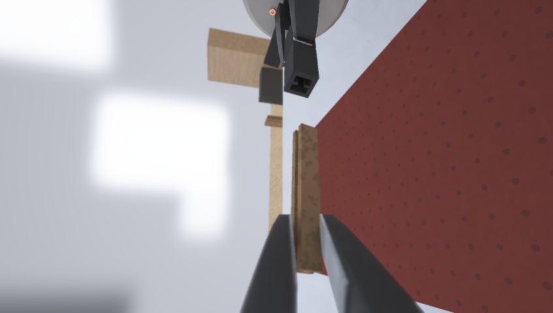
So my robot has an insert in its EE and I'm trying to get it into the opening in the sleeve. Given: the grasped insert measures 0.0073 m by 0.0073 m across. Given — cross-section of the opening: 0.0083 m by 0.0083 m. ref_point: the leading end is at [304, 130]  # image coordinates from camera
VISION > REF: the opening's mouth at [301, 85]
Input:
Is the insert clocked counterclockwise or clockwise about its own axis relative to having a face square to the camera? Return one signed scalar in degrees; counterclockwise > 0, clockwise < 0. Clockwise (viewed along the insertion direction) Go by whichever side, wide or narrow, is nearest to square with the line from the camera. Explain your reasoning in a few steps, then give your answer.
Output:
Across its leading end, its midline runs from [297, 127] to [312, 133]
Square to the camera, that would run from [295, 130] to [313, 130]
So it's rolled about 30° clockwise
Answer: -30
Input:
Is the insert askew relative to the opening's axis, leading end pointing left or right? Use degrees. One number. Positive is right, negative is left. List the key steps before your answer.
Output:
Leading end at [304, 130]
50 mm back along its center line: [305, 260]
If it were straight, that would be at [310, 257]
The difference has a component of 5.2 px left
At about 3.33 px/mm, that's 5.2 / 3.33 = 1.6 mm
Its back end leans asin(1.6 / 50) = 2° that way, so its leading end points right
Answer: 2
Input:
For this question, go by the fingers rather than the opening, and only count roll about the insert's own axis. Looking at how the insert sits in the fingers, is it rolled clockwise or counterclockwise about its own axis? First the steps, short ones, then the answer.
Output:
Across its leading end, its midline runs from [297, 127] to [312, 133]
Square in the fingers, that would run from [295, 130] to [313, 130]
So it's rolled about 26° clockwise
Answer: clockwise
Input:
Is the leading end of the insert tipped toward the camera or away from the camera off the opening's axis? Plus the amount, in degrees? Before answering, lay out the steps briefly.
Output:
If it were straight, the insert would be seen about 49° from end-on
It's seen about 53° from end-on
Its back end leans 53 - 49 = 4° away from the camera, so its leading end points toward the camera
Answer: 4° toward
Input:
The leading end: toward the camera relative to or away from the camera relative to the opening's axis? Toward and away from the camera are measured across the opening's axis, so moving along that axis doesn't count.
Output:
away
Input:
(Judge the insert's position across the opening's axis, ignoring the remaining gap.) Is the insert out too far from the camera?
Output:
Yes
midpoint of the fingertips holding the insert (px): [305, 227]
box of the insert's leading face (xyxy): [293, 122, 316, 137]
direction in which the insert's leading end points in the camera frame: [0.05, -0.85, 0.52]
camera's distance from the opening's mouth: 12.3 cm
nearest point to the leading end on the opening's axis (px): [302, 128]
